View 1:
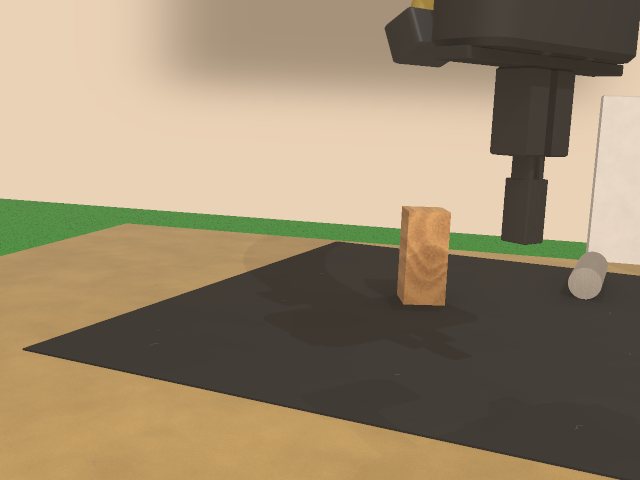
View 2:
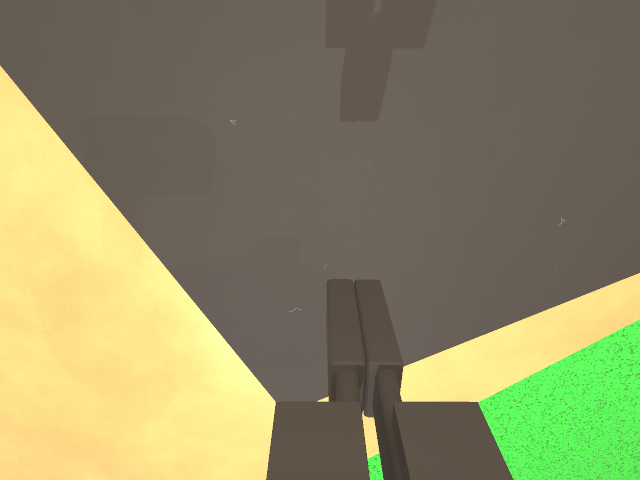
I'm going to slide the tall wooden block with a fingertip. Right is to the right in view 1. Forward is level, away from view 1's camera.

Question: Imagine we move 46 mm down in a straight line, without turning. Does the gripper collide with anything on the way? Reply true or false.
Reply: false
